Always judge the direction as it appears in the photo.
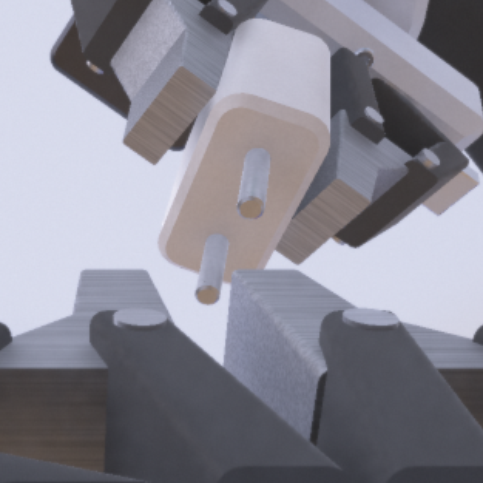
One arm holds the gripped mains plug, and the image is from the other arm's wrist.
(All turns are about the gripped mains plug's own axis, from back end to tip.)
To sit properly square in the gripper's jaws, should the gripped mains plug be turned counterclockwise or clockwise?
Clockwise

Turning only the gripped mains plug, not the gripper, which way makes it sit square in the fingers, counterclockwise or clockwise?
Clockwise
